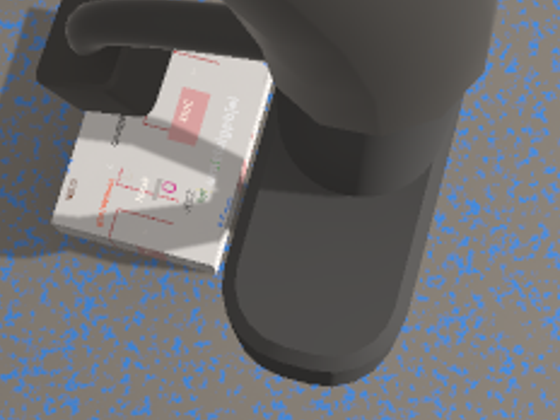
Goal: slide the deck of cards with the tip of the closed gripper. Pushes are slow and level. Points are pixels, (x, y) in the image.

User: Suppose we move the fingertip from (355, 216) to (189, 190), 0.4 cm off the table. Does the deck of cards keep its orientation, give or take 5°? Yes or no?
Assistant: No
